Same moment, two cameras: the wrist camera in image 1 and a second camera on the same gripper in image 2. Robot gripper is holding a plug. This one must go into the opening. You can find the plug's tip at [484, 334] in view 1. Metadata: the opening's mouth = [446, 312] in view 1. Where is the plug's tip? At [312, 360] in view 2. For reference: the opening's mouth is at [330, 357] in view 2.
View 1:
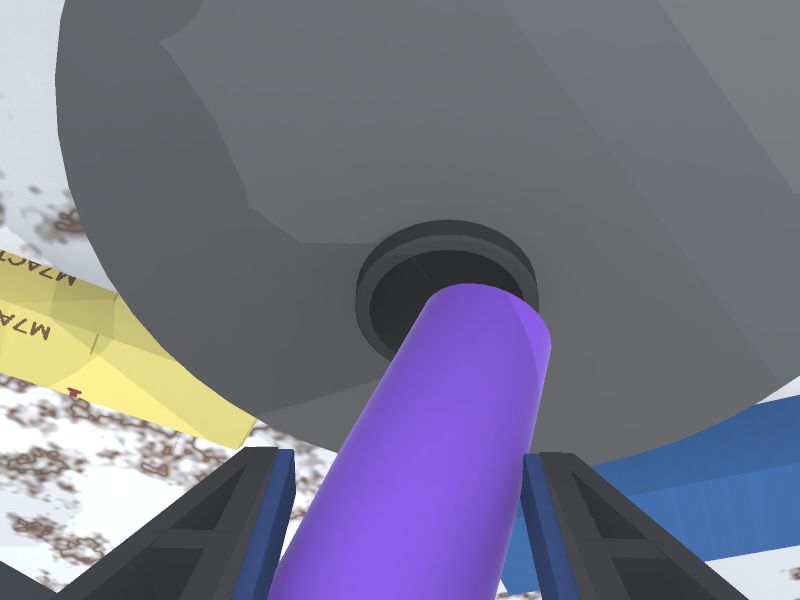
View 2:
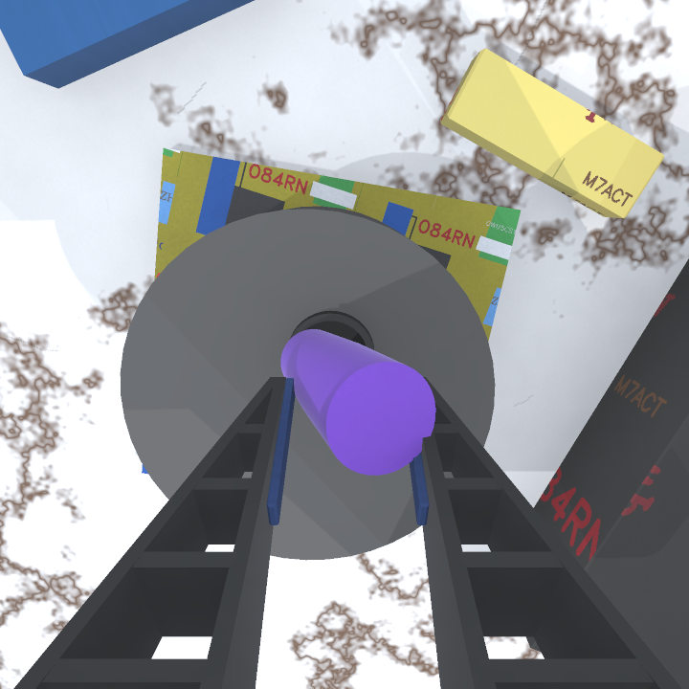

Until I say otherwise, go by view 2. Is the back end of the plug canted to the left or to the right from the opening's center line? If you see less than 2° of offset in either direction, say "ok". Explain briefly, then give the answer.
Tip at [312, 360]
30 mm back along its center line: [353, 395]
If it were straight, that would be at [301, 410]
The difference has a component of 49.4 px to the right
At about 5.41 px/mm, that's 49.4 / 5.41 = 9.1 mm
Its back end leans asin(9.1 / 30) = 18° that way, so its tip points to the left
So: Right

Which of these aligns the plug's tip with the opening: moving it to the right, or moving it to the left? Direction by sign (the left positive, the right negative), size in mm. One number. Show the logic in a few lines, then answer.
Tip at [312, 360], opening at [330, 357]
Gap along the axis ≈ 3.6 mm
Pushed straight in, it lands at [313, 356]
Its miss has a component of 17.3 px to the left
Scale that way ≈ 4.06 px/mm
Offset = 17.3 / 4.06 = 4.3 mm
So: -4.3

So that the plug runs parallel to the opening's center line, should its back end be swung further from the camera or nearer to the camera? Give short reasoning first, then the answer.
Tip at [312, 360]
30 mm back along its center line: [353, 395]
If it were straight, that would be at [301, 410]
The difference has a component of 19.2 px nearer to the camera
At about 5.05 px/mm, that's 19.2 / 5.05 = 3.8 mm
Its back end leans asin(3.8 / 30) = 7° that way, so its tip points further from the camera
So: Further
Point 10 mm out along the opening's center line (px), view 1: [449, 372]
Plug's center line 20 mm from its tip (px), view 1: [429, 475]
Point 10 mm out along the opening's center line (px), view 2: [329, 370]
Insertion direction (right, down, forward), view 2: [0.00, -0.27, 0.96]
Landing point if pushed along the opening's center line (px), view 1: [482, 314]

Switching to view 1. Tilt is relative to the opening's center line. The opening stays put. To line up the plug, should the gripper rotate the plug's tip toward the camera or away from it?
Rotate the tip 2° away from the camera.

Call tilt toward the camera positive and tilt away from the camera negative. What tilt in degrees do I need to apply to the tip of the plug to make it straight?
-2°
